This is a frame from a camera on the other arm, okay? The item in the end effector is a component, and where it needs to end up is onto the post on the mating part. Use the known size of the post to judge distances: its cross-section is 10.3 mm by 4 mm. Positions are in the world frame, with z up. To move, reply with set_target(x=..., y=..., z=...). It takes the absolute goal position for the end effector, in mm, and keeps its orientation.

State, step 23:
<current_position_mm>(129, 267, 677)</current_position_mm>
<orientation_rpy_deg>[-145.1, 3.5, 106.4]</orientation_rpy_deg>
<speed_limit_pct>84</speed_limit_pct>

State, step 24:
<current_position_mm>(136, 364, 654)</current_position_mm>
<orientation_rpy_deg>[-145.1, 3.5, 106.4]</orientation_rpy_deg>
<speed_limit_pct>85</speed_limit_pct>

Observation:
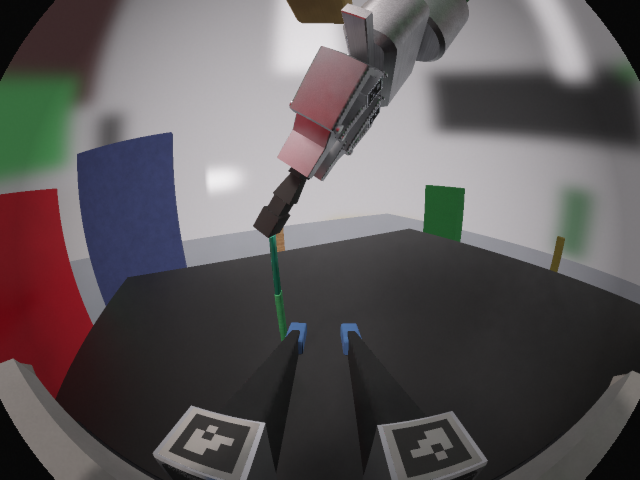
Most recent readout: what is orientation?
[-145.1, 3.5, 106.4]
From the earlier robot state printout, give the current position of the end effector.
(136, 364, 654)
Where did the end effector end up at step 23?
(129, 267, 677)
